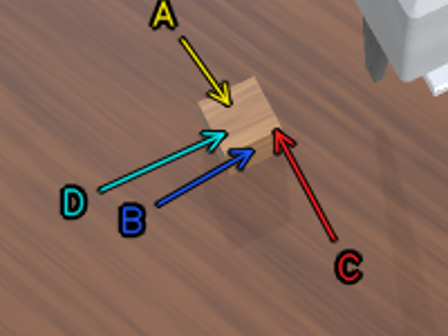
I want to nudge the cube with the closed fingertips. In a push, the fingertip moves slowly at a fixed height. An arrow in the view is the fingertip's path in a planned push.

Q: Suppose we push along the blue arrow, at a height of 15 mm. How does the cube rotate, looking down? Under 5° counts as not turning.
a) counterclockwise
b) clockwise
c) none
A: a
